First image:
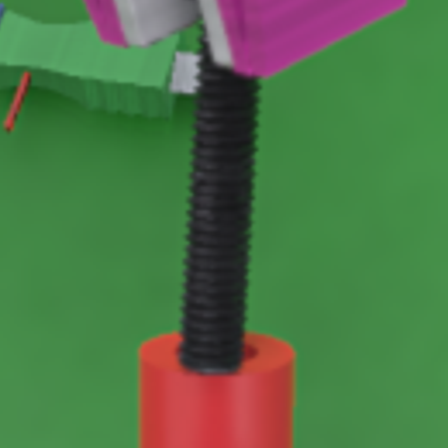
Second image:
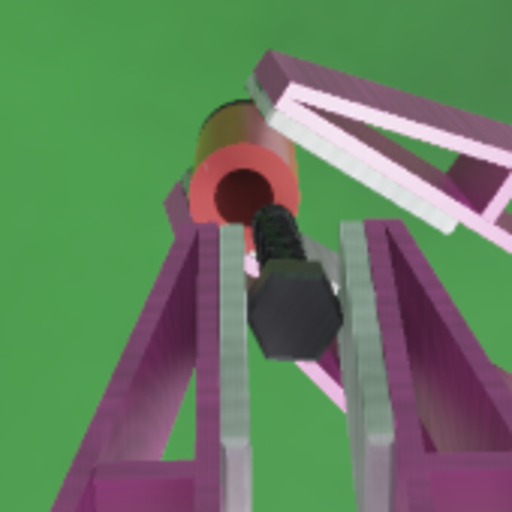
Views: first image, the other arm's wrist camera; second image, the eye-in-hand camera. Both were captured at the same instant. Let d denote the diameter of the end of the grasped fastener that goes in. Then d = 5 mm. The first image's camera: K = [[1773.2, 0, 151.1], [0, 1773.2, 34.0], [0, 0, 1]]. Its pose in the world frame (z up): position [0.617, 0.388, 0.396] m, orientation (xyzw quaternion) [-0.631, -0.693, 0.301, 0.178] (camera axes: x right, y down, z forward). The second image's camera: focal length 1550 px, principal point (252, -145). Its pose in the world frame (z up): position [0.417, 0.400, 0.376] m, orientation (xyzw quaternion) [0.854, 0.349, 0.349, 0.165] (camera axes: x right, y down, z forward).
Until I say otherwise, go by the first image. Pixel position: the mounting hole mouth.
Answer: (216, 351)

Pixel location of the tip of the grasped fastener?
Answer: (210, 364)

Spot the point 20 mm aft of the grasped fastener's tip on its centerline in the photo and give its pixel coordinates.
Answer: (227, 95)

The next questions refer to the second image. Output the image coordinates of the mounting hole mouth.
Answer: (244, 198)

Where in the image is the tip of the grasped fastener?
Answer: (273, 225)

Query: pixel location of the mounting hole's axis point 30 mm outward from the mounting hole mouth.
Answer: (241, 292)

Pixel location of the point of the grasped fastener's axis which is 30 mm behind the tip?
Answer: (294, 313)

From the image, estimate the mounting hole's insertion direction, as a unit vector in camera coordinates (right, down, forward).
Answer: [0.00, -0.05, 1.00]

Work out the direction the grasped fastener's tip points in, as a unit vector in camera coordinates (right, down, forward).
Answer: [-0.05, -0.02, 1.00]

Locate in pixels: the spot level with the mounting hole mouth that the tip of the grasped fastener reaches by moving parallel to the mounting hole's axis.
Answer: (273, 224)

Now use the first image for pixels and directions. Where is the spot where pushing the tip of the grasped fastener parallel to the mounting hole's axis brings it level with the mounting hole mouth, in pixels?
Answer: (210, 368)

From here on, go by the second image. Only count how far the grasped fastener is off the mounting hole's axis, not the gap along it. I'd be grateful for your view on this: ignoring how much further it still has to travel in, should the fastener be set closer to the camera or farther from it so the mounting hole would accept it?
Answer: closer

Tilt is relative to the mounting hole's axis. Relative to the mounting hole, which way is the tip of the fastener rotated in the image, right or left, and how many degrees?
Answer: Left, 3 degrees

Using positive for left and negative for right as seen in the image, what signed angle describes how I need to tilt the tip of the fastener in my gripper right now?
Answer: -3°

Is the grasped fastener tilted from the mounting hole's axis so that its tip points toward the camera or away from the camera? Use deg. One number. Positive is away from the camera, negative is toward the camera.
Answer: +2

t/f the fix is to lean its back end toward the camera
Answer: false
